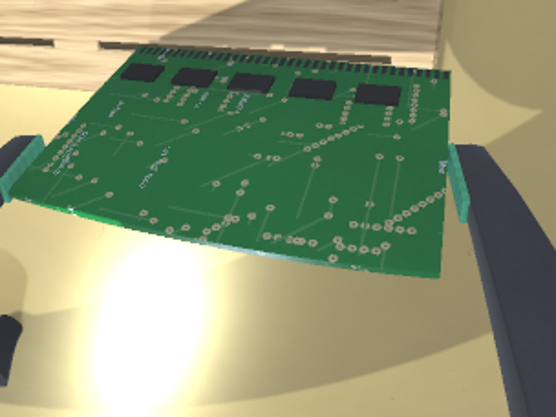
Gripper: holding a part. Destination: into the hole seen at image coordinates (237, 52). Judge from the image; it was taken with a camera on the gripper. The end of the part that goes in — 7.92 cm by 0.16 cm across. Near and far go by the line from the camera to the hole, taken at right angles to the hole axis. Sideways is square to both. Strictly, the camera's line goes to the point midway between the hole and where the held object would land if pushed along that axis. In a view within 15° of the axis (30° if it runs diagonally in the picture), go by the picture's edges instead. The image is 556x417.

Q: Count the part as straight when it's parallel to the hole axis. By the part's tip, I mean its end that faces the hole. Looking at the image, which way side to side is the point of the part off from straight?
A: Right
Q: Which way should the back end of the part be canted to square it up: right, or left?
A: It should be canted right.
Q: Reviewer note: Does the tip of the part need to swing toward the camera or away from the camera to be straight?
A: The tip needs to swing 9° away from the camera.
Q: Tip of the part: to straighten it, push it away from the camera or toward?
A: Away
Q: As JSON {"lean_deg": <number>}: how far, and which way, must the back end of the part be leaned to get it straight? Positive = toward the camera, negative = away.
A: {"lean_deg": 9}
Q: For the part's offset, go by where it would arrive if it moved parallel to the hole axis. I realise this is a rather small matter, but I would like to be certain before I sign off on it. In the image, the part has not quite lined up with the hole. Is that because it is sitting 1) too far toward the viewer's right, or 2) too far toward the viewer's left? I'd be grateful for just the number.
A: 1
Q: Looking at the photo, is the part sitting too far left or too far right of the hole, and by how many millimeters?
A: Too far right, 11.4 mm
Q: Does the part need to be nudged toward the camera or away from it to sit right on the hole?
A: Away from it
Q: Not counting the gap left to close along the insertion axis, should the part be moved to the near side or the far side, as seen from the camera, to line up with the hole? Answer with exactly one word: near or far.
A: far
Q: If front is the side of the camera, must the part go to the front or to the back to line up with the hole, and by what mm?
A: To the back, 7.4 mm.
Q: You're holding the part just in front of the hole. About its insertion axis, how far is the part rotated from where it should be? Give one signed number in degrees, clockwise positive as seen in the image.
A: -3°
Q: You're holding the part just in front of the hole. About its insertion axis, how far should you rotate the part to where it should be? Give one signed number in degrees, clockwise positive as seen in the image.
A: +3°
